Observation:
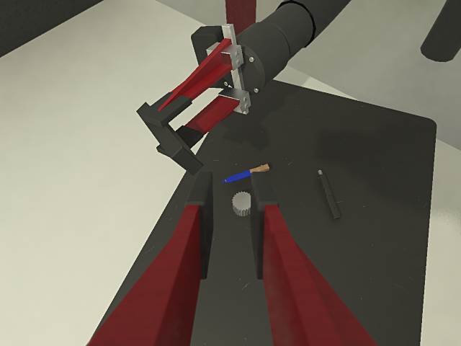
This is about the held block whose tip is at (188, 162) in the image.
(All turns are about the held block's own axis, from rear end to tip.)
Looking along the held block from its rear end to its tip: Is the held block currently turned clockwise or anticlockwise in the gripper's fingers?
clockwise
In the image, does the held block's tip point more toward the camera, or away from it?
toward
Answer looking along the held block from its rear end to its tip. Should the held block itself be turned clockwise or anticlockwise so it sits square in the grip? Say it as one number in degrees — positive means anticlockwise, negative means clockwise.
20.7
